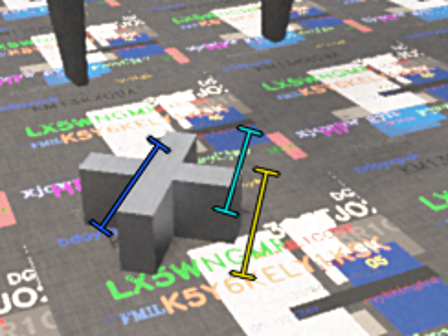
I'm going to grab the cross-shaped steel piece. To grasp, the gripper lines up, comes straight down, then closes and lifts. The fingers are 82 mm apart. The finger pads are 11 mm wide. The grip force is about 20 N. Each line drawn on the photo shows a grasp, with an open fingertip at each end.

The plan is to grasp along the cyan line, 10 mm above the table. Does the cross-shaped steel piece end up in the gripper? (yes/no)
no
